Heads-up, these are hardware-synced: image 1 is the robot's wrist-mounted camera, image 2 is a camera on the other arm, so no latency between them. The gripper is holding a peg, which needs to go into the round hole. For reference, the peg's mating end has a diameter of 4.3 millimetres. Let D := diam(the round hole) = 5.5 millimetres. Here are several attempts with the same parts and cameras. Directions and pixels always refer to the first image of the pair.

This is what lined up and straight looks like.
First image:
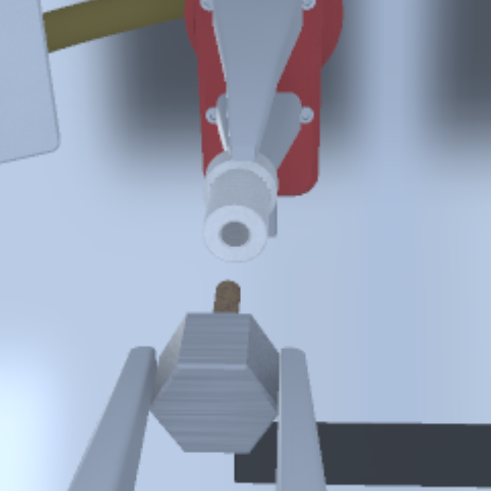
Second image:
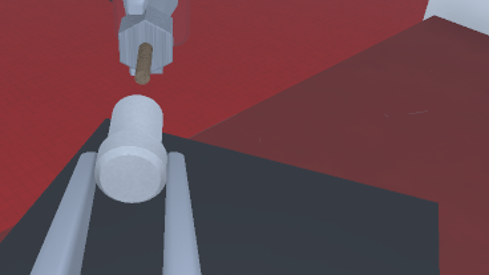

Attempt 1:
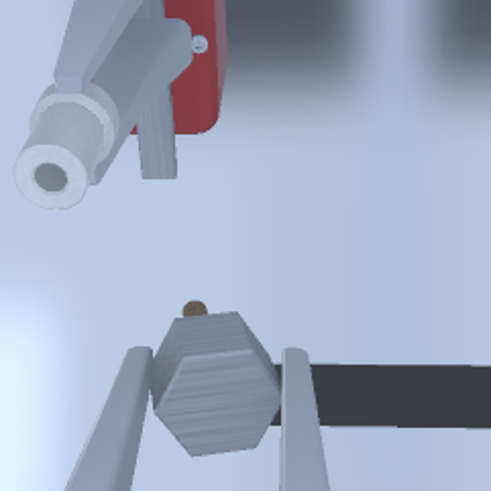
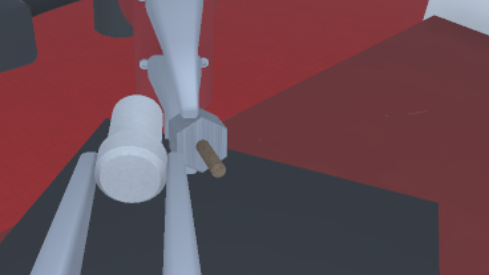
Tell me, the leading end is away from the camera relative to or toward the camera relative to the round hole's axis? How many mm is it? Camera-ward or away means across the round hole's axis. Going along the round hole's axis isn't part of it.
away, 12.8 mm
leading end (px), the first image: [194, 311]
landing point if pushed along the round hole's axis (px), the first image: [198, 284]
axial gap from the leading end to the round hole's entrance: 8.1 mm

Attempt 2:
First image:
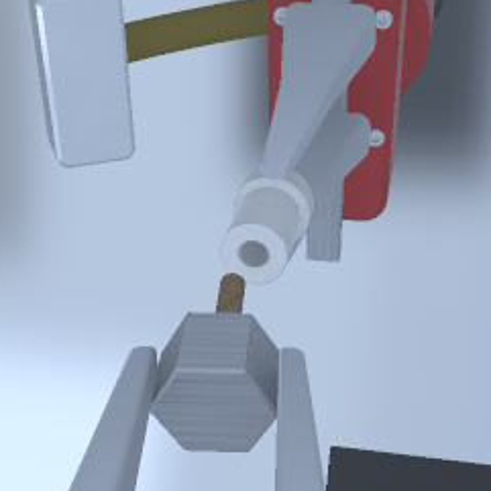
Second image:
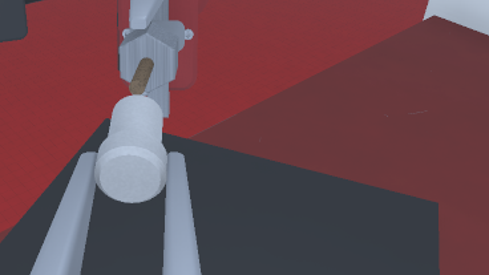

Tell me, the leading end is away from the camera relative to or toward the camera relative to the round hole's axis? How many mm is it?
toward, 0.5 mm
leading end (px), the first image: [232, 283]
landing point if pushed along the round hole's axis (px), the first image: [247, 250]
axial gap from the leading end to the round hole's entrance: 11.9 mm

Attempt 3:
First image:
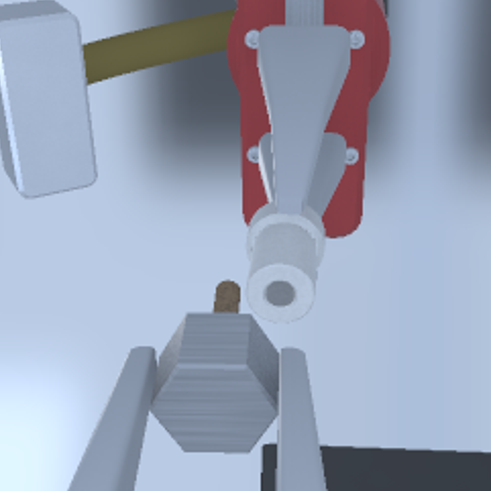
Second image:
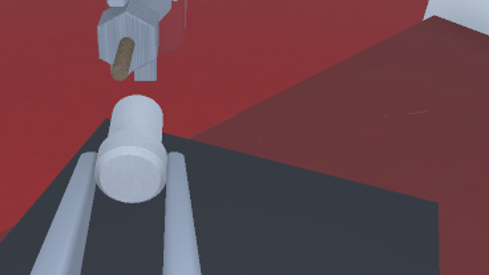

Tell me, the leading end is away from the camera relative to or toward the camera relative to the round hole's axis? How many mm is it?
toward, 3.5 mm
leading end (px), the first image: [228, 290]
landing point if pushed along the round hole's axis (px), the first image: [232, 271]
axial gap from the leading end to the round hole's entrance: 6.6 mm

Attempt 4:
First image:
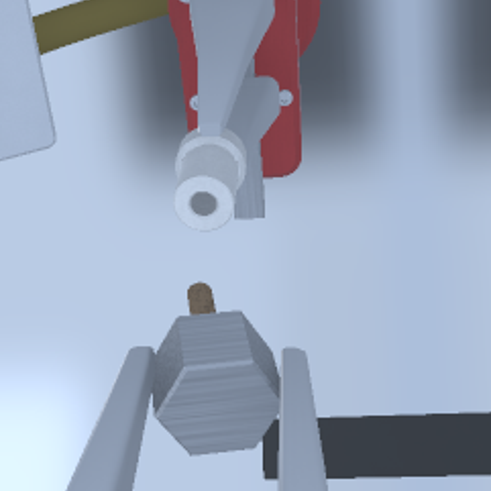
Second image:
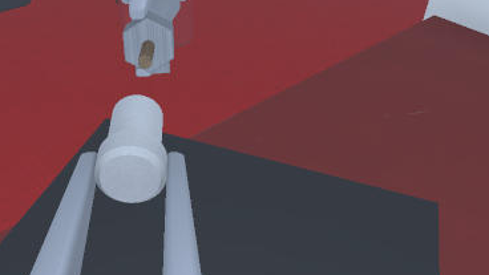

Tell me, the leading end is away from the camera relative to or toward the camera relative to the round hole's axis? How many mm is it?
toward, 0.6 mm
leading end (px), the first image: [199, 293]
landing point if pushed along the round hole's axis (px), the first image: [214, 204]
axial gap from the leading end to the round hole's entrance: 33.5 mm
